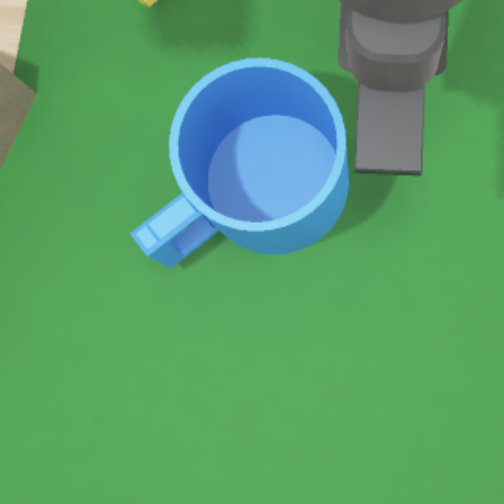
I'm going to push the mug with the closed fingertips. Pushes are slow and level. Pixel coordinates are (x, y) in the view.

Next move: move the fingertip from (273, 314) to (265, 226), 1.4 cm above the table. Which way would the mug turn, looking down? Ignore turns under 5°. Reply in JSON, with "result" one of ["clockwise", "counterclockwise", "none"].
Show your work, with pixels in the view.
In the view, it goes mostly up.
The center of mass is at (257, 175). Projected to the push's height, it's at (262, 184).
The push's line passes through the center of mass.
Pushing up, through the center of mass, slides it with almost no turn.
Answer: {"result": "none"}
